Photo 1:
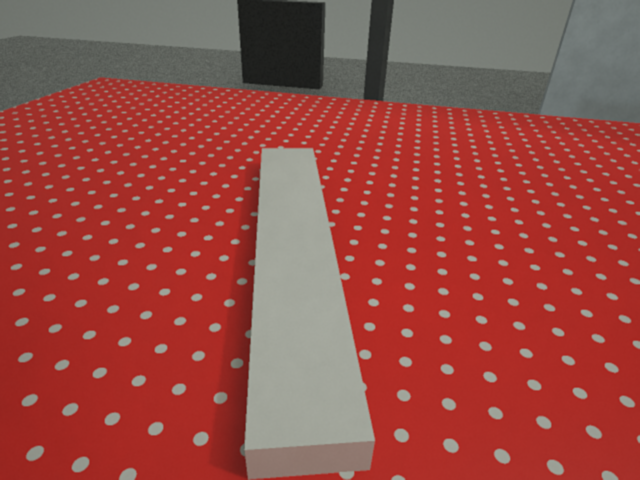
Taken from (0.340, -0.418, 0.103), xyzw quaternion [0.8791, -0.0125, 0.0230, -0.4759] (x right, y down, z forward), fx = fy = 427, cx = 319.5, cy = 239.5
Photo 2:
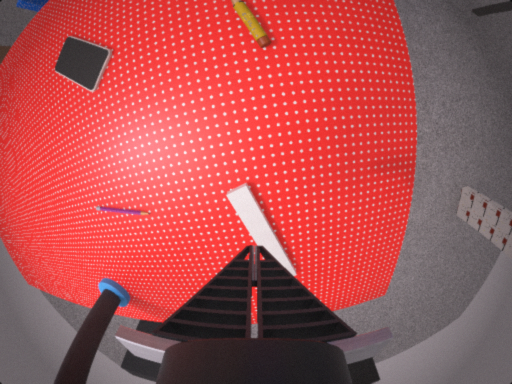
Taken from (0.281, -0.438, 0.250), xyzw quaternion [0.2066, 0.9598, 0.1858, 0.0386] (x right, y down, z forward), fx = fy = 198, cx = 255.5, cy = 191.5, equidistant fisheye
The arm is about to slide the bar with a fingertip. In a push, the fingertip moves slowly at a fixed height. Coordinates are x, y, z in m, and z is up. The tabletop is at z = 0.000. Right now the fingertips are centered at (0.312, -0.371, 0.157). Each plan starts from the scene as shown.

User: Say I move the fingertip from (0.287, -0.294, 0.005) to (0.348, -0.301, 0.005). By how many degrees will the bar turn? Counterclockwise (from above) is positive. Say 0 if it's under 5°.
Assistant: 20

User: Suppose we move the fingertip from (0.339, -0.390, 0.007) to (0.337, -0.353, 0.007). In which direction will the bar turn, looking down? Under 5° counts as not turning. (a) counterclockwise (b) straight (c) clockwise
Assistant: b

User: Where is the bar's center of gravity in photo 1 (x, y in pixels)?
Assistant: (294, 244)
